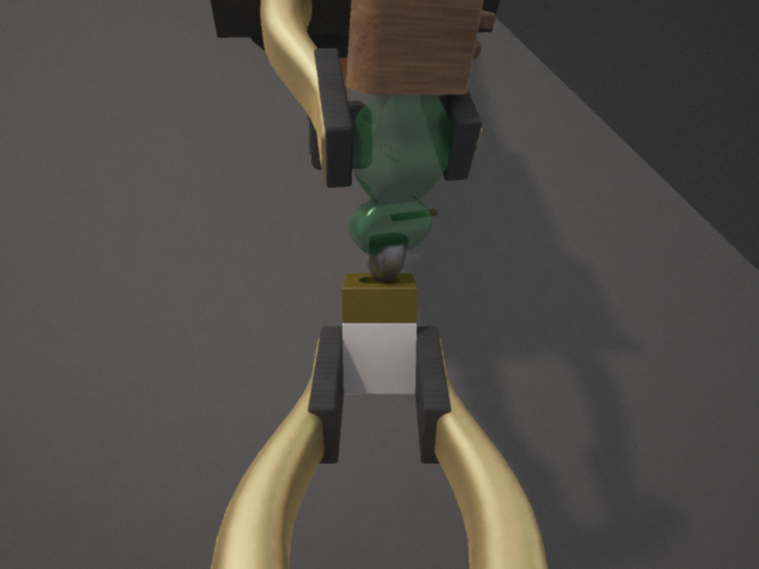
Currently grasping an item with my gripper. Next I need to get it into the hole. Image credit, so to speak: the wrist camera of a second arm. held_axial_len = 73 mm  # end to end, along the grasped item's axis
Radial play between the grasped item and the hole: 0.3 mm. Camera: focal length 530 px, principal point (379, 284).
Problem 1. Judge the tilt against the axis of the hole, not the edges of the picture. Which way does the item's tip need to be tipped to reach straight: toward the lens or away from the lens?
Toward the lens, by 16°.

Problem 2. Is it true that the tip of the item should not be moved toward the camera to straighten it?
No

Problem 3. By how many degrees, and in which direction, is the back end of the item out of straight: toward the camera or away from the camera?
16°, toward the camera

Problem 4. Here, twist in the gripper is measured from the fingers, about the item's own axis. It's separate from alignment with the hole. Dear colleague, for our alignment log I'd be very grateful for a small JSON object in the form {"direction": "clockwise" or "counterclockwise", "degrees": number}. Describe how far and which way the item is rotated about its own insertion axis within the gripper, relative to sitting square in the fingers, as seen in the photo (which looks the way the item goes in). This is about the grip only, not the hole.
{"direction": "counterclockwise", "degrees": 19}

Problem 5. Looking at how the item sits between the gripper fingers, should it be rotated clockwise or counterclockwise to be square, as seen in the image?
Clockwise

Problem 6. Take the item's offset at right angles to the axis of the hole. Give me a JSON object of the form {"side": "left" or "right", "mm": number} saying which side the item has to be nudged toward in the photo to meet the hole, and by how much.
{"side": "left", "mm": 1}

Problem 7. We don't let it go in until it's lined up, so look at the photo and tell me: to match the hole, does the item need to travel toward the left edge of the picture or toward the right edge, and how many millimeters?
Toward the left edge, 1 mm

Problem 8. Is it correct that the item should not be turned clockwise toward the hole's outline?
No

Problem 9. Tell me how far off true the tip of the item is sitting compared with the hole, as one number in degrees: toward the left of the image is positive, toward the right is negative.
6°

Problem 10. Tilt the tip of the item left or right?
Right

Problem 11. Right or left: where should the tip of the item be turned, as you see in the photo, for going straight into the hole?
right
